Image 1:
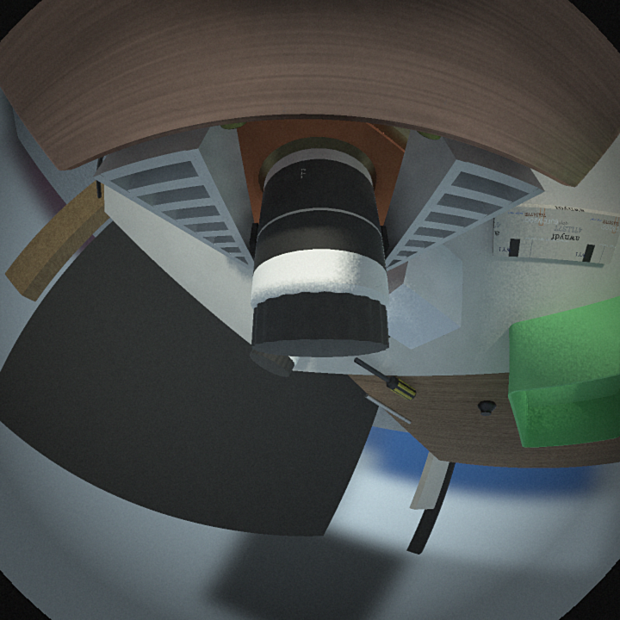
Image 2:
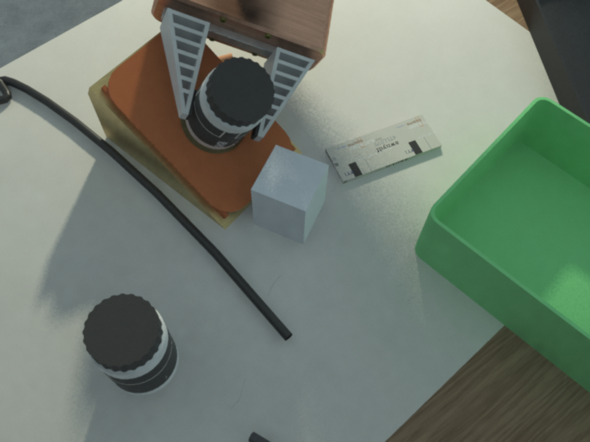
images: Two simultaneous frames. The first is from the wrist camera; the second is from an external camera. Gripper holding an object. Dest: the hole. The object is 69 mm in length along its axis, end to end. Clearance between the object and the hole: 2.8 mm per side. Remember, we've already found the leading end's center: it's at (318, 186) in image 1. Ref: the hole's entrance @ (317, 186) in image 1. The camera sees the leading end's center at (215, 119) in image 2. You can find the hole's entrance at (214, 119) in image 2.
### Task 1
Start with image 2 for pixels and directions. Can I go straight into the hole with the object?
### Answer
Yes. It's lined up and straight, so push it straight in.
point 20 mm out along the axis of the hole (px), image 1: (318, 222)
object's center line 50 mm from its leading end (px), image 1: (320, 295)
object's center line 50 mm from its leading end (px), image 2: (234, 98)
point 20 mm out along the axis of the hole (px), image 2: (222, 111)
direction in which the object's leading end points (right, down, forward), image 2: [-0.38, 0.14, 0.92]
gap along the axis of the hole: 0 mm
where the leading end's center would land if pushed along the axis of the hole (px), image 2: (215, 120)
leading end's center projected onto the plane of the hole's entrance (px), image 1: (318, 186)
